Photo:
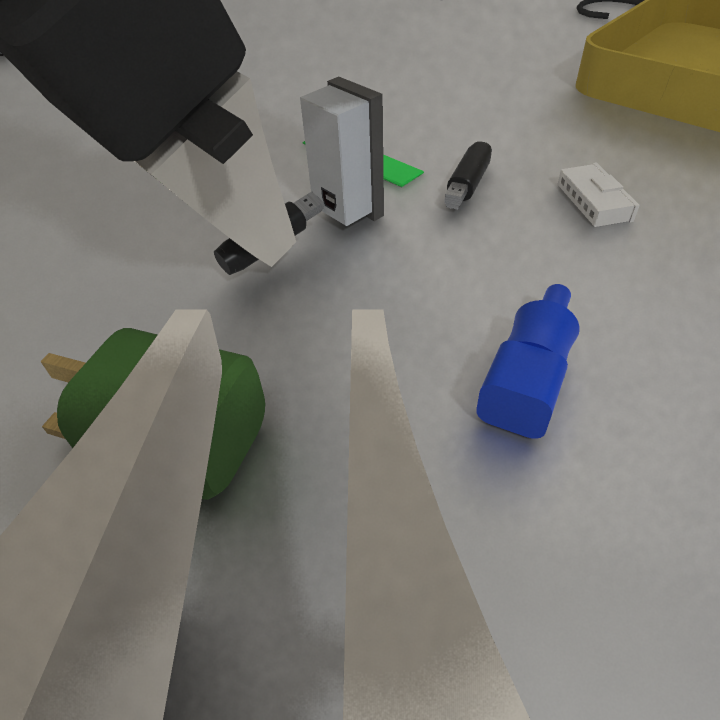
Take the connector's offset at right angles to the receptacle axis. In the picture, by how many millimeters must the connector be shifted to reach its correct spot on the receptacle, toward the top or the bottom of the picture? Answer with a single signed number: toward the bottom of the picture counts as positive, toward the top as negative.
+1.4 mm

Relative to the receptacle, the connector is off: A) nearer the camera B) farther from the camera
A

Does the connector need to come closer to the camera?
No.

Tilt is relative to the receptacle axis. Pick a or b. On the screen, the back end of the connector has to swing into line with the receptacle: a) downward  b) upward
b

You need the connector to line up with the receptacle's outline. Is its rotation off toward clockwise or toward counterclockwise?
It's off toward clockwise.

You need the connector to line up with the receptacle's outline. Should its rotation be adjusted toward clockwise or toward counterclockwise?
It should be adjusted toward counterclockwise.

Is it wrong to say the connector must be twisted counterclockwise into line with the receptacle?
No

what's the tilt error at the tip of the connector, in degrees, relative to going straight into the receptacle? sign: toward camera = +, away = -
+5°

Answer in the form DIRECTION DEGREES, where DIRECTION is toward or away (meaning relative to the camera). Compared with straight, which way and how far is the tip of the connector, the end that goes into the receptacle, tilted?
toward 5

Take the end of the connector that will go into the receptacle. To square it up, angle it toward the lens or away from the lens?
Away from the lens
